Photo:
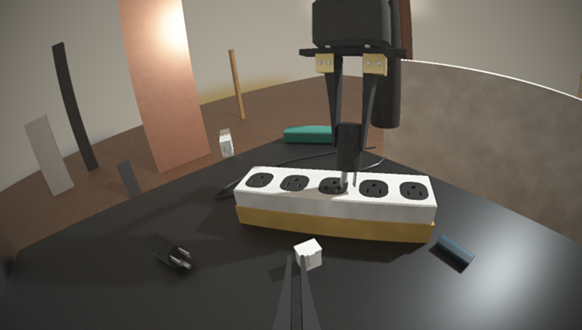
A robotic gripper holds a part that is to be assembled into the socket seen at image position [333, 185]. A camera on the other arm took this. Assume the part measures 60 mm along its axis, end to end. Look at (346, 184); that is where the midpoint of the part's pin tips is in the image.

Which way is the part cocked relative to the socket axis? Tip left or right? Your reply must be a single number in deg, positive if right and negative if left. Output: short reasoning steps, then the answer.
Tip at (346, 184)
50 mm back along its center line: (349, 134)
If it were straight, that would be at (346, 137)
The difference has a component of 4.1 px right
At about 1.09 px/mm, that's 4.1 / 1.09 = 3.8 mm
Its rear end leans asin(3.8 / 50) = 4° that way, so its tip points left
Answer: -4
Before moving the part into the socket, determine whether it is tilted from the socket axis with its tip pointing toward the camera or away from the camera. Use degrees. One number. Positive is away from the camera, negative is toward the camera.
-10
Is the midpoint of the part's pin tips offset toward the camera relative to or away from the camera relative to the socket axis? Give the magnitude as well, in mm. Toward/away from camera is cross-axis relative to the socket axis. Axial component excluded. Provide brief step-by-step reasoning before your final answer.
Tip at (346, 184), socket at (333, 185)
Gap along the axis ≈ 5.3 mm
Pushed straight in, it lands at (346, 188)
Its miss has a component of 3.6 px toward the camera
Scale that way ≈ 0.55 px/mm
Offset = 3.6 / 0.55 = 6.5 mm
Answer: toward, 6.5 mm
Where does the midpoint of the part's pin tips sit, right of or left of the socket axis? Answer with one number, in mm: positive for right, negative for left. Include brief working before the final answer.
Tip at (346, 184), socket at (333, 185)
Gap along the axis ≈ 5.3 mm
Pushed straight in, it lands at (346, 188)
Its miss has a component of 13.1 px right
Scale that way ≈ 0.98 px/mm
Offset = 13.1 / 0.98 = 13.4 mm
Answer: 13.4
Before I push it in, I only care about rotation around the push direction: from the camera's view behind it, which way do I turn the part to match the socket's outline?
Clockwise
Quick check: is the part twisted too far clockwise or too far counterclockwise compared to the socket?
counterclockwise
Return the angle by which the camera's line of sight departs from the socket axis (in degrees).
57°
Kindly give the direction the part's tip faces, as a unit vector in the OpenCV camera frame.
[0.00, 0.95, 0.32]
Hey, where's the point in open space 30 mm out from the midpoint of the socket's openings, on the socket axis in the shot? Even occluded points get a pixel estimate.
(332, 159)
